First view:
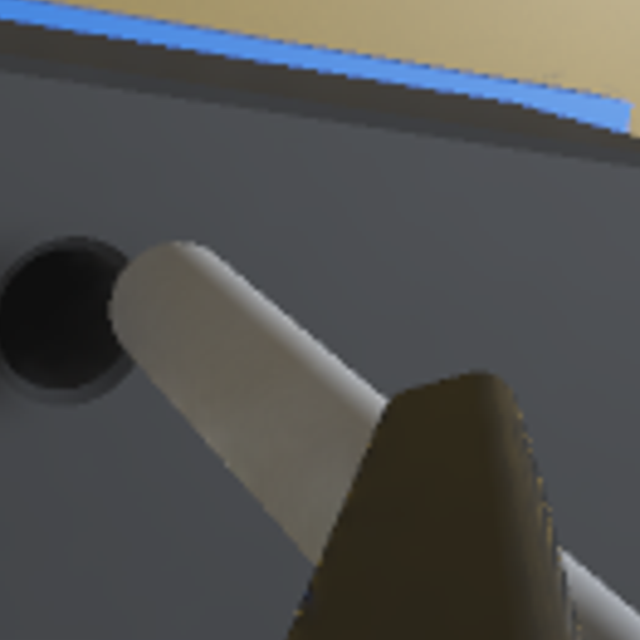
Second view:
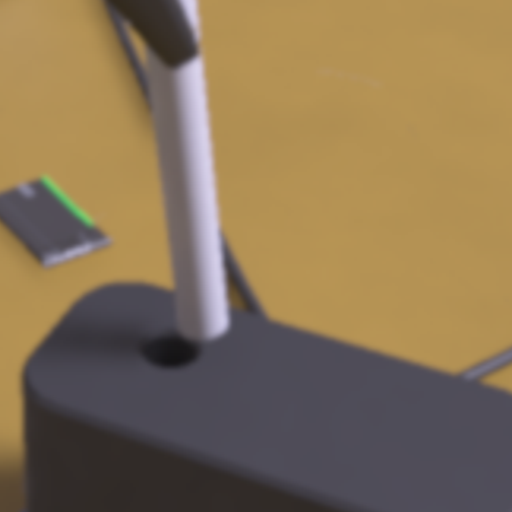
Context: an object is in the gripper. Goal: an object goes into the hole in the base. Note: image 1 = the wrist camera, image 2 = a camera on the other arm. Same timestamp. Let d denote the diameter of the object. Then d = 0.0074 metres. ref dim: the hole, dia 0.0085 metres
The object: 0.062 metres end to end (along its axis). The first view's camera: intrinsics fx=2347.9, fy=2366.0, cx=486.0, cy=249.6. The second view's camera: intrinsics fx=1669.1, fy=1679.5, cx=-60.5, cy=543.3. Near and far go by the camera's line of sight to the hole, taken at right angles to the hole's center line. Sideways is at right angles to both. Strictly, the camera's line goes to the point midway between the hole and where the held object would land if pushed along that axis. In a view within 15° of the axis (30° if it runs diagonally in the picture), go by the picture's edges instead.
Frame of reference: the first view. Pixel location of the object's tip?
(174,305)
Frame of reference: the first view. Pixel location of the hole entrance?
(70,322)
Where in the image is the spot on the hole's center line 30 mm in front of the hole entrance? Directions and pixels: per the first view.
(288,461)
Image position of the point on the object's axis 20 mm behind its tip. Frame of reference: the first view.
(273,403)
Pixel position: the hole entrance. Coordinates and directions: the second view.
(169,348)
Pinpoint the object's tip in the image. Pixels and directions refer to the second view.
(202,324)
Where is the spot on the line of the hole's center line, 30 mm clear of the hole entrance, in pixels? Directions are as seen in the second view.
(177,183)
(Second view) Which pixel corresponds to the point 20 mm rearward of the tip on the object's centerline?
(190,214)
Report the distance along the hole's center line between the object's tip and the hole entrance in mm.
5 mm
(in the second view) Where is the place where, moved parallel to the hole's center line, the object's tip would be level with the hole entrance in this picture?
(201,347)
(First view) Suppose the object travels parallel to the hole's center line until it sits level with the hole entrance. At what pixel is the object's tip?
(145,289)
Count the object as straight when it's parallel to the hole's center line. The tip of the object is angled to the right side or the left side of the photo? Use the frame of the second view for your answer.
It is angled to the right side.
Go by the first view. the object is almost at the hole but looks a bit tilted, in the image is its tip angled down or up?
its tip is angled up.
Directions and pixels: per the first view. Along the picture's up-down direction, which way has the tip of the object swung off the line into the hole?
Upward
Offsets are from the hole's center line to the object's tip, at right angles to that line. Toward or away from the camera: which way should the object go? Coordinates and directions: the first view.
Toward the camera
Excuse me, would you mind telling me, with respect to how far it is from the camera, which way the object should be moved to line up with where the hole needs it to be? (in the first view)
Nearer the camera
